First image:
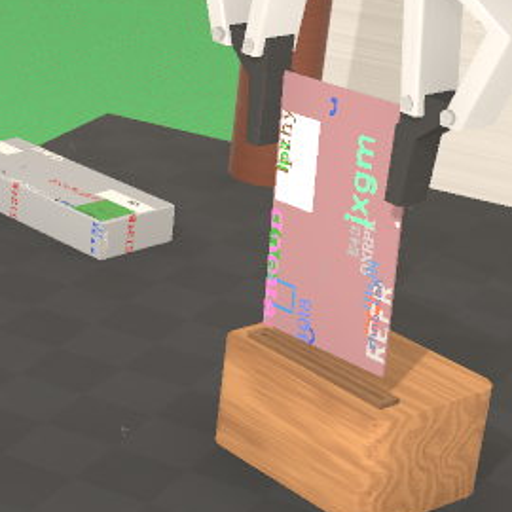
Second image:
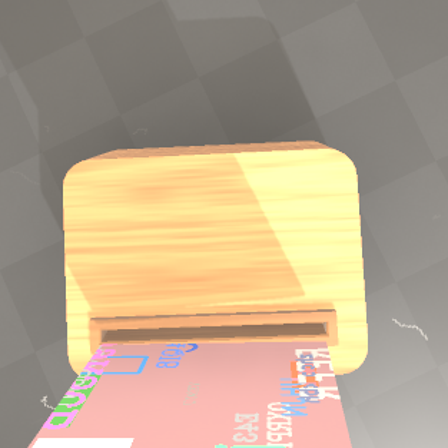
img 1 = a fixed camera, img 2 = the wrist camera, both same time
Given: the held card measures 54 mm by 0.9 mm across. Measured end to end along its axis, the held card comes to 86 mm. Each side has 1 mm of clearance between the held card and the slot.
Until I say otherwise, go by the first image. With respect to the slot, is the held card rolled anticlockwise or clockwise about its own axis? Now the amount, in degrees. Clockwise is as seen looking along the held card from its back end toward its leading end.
0.0°
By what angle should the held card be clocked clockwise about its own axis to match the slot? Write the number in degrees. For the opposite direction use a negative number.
0.0
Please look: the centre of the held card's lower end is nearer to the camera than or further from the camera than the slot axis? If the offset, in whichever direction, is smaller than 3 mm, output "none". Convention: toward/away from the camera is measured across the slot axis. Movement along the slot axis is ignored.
none
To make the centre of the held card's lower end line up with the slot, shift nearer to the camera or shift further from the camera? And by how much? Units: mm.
Further, 1 mm
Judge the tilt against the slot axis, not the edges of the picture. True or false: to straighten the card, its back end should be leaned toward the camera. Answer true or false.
true
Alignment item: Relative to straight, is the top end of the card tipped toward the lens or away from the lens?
The top end is tipped 1.9° away from the lens.
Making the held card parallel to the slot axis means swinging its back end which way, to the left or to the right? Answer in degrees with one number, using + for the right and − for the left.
2.1
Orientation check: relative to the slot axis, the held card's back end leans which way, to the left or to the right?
Left
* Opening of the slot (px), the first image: (321, 363)
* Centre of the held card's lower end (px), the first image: (321, 349)
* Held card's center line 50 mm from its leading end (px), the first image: (335, 201)
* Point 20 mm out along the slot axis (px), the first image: (328, 307)
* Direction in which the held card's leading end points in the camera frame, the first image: [-0.02, 0.93, 0.37]
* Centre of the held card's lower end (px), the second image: (211, 344)
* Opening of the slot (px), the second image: (212, 332)
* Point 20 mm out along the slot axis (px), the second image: (208, 365)
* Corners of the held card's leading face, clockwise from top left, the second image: (106, 344), (320, 340), (320, 344), (106, 348)
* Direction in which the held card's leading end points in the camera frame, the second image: [0.10, 0.07, 0.99]
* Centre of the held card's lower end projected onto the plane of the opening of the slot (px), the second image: (212, 336)
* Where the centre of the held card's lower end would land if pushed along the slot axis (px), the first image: (319, 364)
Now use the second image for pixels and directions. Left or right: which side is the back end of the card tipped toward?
Left
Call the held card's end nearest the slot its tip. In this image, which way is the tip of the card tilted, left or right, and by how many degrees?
Right, 2.8 degrees
